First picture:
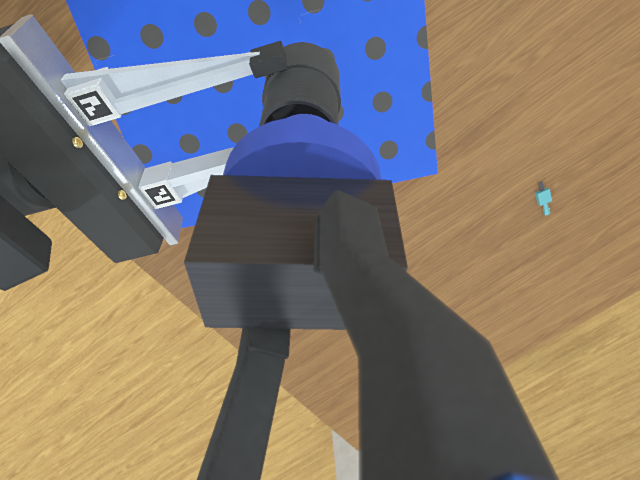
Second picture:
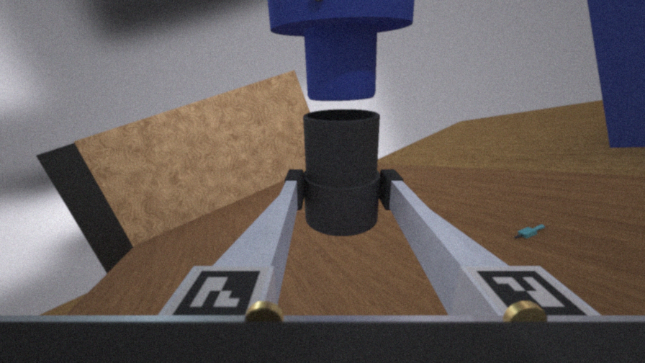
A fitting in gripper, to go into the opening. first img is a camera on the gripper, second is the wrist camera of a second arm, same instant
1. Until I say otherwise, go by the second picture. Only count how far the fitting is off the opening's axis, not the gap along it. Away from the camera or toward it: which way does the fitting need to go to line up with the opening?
toward
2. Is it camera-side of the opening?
No.
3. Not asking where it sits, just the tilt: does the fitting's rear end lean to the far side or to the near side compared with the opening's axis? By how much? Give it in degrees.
1° to the far side
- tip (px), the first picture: x=305, y=145
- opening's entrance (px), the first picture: x=298, y=137
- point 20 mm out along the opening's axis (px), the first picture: x=296, y=165
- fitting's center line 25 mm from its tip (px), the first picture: x=303, y=183
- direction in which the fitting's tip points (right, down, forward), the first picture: [-0.01, -0.72, 0.69]
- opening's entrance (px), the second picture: x=341, y=114
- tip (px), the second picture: x=341, y=97
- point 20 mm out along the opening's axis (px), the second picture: x=341, y=66
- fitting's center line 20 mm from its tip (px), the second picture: x=340, y=49
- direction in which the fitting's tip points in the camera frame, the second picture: [0.04, 0.93, 0.37]
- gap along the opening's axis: 7.0 mm
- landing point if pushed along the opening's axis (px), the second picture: x=341, y=113
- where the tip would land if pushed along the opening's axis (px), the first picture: x=305, y=135
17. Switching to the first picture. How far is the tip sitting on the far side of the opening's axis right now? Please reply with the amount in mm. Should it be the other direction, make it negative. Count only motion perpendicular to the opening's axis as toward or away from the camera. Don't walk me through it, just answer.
-0.9
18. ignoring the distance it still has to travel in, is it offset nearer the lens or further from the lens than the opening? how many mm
nearer the lens, 0.9 mm
